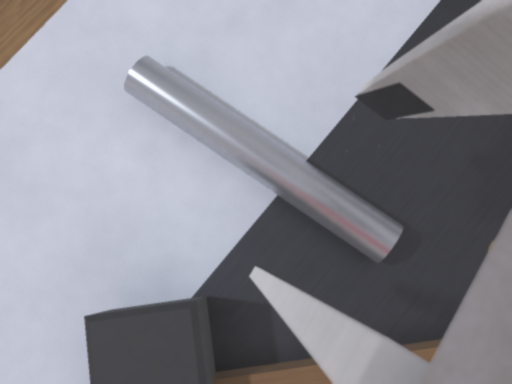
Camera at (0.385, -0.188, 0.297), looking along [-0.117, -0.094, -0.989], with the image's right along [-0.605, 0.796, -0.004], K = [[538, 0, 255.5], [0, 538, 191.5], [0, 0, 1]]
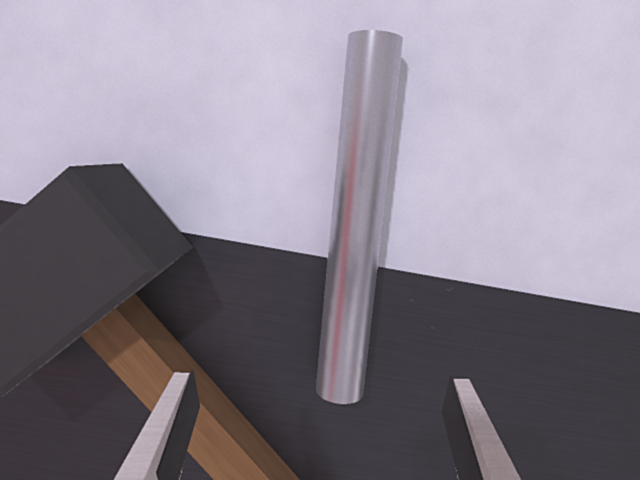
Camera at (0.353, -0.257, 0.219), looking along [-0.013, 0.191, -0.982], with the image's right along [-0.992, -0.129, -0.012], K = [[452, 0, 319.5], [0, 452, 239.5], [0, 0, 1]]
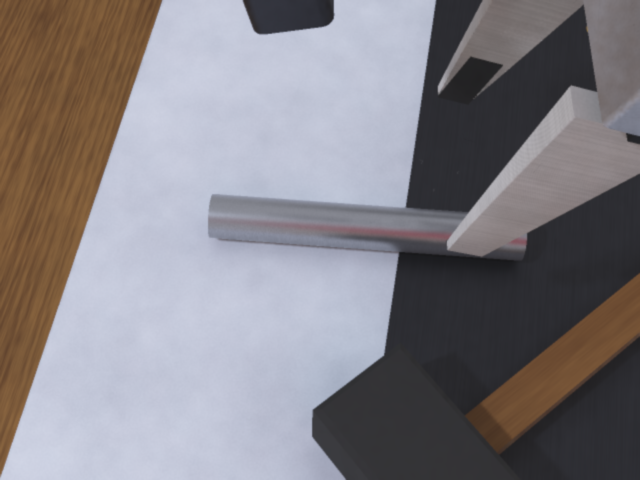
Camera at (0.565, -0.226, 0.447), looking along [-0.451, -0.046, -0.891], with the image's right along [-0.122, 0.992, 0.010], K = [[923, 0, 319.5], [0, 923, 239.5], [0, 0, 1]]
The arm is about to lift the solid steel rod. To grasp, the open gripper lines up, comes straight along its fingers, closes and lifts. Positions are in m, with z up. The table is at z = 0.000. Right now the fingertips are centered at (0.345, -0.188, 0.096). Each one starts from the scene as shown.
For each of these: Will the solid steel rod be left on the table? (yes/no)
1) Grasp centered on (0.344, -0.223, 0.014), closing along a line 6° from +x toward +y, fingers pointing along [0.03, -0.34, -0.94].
no
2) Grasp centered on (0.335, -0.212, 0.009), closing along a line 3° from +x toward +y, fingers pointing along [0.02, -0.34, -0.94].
no
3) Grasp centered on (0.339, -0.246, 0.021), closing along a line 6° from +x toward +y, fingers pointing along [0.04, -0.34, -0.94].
yes
